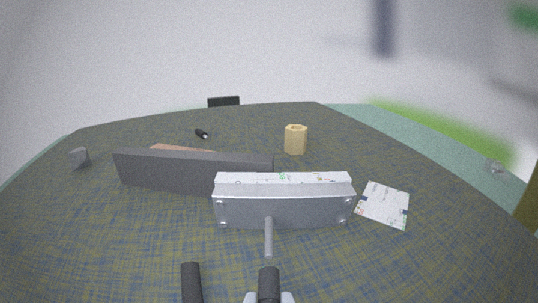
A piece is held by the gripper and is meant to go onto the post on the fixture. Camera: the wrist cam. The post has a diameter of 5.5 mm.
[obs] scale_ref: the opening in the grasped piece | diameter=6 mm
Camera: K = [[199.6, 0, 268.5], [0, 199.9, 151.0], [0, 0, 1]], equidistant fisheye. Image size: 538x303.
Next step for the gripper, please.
It's lined up and straight, so guide it straight on.
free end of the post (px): (268, 257)
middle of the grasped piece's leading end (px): (269, 270)
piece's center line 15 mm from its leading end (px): (269, 293)
